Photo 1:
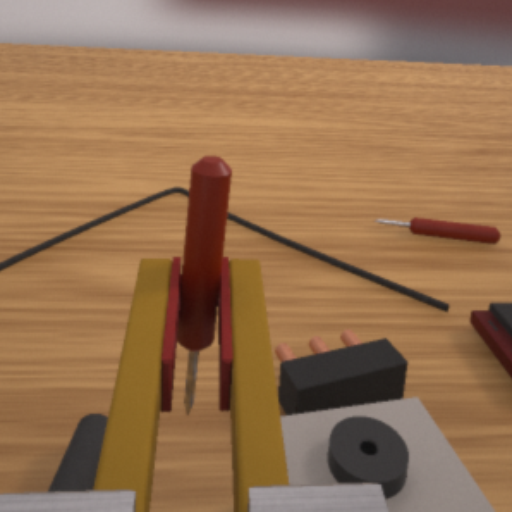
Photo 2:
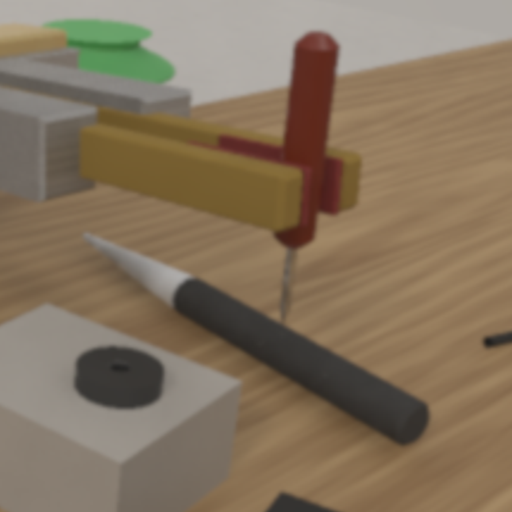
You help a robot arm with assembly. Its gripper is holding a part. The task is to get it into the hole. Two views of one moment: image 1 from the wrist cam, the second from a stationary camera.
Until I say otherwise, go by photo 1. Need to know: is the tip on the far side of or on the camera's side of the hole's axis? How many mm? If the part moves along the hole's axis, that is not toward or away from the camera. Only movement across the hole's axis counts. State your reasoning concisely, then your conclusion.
Photo 1: tip at [187, 415], hole at [368, 446]
Photo 2: tip at [283, 323], hole at [120, 366]
Let g be the gap along the axis, d the offset away from photo 1's camera, and s the offset to the right in photo 1
s ≈ -40.2 mm
In photo 1 it looks -3.5 mm out along the axis: 0.73 g + 0.67 d + 0.13 s = -3.5
In photo 2 it looks 12.3 mm out along the axis: 0.88 g - 0.37 d - 0.29 s = 12.3
Solving: g = 1.2 mm, d = 1.2 mm
Final answer: Far side, 1.2 mm
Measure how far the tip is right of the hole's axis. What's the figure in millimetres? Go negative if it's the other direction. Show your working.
Tip at [187, 415], hole at [368, 446]
Gap along the axis ≈ 1.3 mm
Pushed straight in, it lands at [187, 420]
Its miss has a component of 182.9 px left
Scale that way ≈ 4.55 px/mm
Offset = 182.9 / 4.55 = 40.2 mm
Final answer: -40.2
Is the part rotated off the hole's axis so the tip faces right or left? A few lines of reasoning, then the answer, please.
Tip at [187, 415]
50 mm back along its center line: [208, 206]
If it were straight, that would be at [195, 206]
The difference has a component of 11.7 px right
At about 4.82 px/mm, that's 11.7 / 4.82 = 2.4 mm
Its back end leans asin(2.4 / 50) = 3° that way, so its tip points left
Final answer: Left
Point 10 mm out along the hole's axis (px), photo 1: [373, 407]
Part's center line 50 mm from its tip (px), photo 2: [311, 88]
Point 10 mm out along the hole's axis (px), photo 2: [124, 319]
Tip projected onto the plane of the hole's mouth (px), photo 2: [282, 328]
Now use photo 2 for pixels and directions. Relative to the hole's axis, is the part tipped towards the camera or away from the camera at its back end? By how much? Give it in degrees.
Towards, 2 degrees
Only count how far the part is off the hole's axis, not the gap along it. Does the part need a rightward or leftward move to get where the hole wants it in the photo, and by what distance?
Leftward, 30.5 mm
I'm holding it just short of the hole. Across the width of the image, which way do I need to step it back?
To the left.
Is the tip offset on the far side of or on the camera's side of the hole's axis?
Far side
